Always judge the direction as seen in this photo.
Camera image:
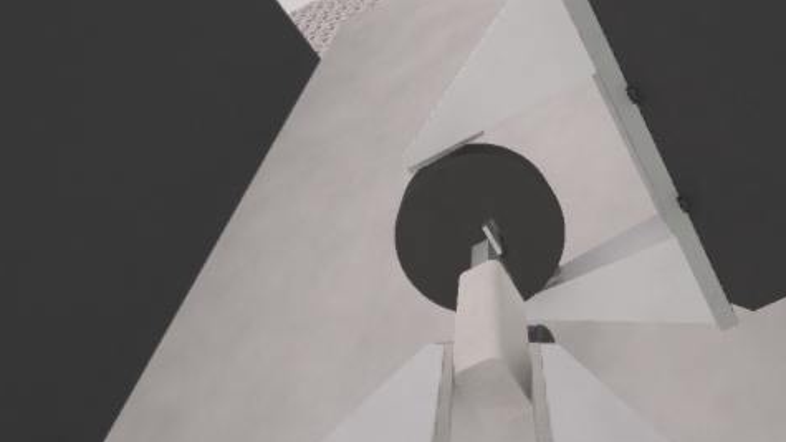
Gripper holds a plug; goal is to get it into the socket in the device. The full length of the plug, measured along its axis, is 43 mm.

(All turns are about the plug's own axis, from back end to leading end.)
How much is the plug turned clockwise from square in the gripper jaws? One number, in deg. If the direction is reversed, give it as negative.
-28

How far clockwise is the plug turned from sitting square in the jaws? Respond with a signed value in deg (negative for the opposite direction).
-28
